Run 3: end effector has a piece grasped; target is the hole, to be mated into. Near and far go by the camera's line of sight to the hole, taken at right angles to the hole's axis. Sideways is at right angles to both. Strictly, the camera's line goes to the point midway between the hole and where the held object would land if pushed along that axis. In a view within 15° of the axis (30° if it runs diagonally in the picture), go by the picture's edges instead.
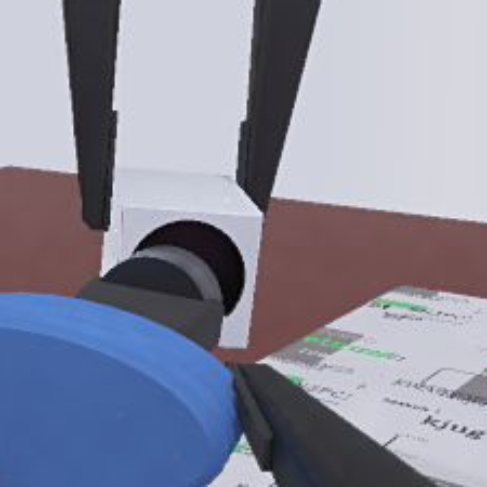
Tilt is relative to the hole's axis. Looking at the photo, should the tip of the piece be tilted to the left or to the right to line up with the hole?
To the left.
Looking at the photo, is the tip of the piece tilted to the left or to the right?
To the right.
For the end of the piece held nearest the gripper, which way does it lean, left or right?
left
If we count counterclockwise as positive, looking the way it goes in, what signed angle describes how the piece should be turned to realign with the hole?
2°
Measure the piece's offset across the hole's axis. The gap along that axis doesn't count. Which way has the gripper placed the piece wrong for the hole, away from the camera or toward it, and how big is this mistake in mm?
Toward the camera, 3.5 mm.
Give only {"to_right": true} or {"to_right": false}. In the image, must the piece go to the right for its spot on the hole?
{"to_right": true}
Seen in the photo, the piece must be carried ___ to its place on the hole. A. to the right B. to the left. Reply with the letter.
A
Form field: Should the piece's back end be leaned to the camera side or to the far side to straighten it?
The back end should be leaned 12° to the far side.
